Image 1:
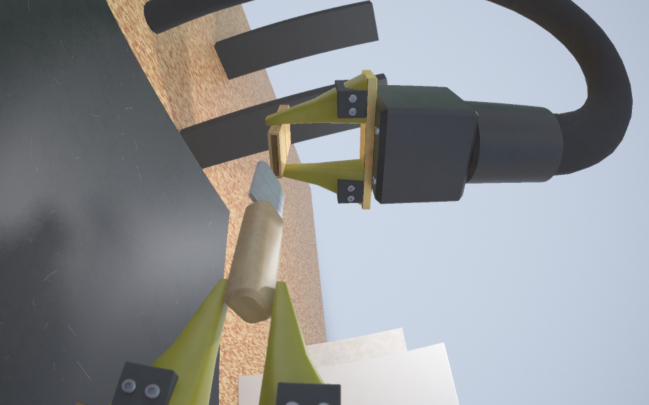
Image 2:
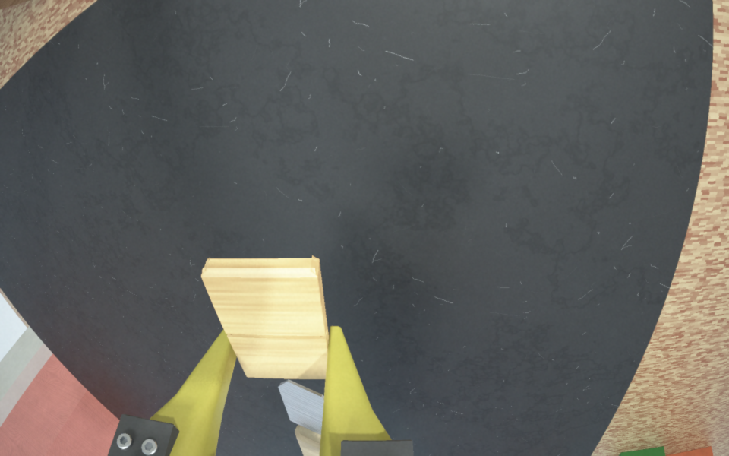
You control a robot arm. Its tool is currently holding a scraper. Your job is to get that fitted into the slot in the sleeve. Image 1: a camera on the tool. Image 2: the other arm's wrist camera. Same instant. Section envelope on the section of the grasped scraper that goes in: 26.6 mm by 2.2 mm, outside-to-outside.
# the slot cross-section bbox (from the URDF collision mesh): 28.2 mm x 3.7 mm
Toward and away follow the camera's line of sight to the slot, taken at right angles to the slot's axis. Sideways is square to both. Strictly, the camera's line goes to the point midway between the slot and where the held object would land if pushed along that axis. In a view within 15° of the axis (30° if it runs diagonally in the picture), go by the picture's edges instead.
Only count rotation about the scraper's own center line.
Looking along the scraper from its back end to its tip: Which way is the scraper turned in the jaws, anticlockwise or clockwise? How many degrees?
26° anticlockwise
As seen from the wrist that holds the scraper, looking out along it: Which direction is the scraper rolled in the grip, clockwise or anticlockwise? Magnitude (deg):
26° anticlockwise
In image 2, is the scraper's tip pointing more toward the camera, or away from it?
Toward
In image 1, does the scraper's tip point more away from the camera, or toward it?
Away
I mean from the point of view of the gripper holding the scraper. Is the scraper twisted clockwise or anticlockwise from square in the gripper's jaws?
Anticlockwise
